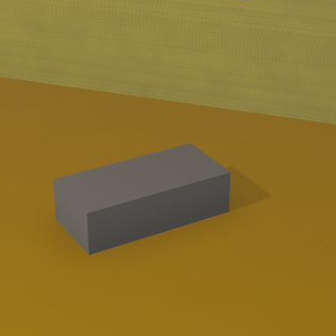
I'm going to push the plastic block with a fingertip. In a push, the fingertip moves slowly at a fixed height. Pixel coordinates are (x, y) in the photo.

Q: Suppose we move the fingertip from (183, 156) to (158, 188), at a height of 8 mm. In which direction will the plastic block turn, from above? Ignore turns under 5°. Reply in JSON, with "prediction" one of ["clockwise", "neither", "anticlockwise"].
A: {"prediction": "clockwise"}
